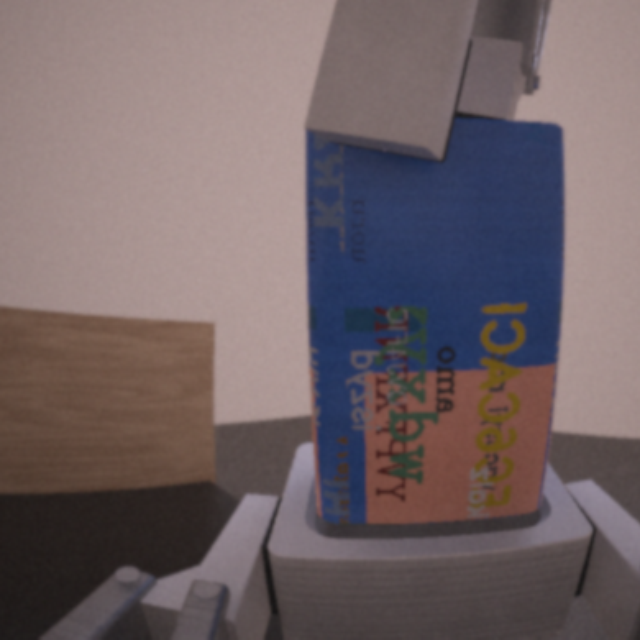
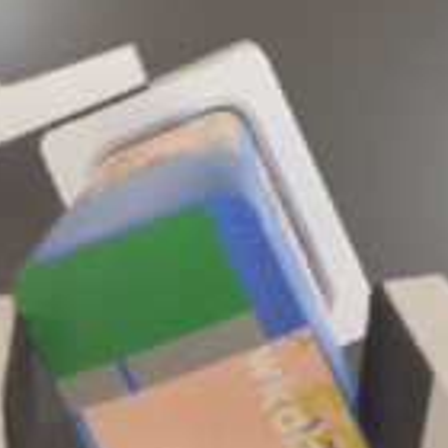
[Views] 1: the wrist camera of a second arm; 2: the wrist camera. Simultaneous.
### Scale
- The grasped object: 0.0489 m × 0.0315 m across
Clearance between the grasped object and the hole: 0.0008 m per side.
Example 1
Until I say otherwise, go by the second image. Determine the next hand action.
It's lined up and straight, so slide it straight in.
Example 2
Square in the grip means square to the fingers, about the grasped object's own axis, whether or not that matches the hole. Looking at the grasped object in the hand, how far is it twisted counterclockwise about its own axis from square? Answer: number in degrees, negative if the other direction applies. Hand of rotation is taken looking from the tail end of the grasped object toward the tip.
23
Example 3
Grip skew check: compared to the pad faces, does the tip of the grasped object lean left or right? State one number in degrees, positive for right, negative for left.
7
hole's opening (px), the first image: [425, 489]
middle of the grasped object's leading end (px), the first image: [426, 484]
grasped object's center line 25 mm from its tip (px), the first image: [430, 388]
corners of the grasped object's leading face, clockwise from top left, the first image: [329, 455], [508, 448], [544, 511], [317, 523]
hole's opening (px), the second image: [211, 238]
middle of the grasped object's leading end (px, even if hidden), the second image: [210, 241]
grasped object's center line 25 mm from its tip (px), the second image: [208, 276]
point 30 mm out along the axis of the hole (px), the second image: [208, 281]
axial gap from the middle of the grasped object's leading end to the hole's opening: 2 mm
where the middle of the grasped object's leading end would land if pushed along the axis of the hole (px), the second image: [210, 239]
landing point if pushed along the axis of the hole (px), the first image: [426, 489]
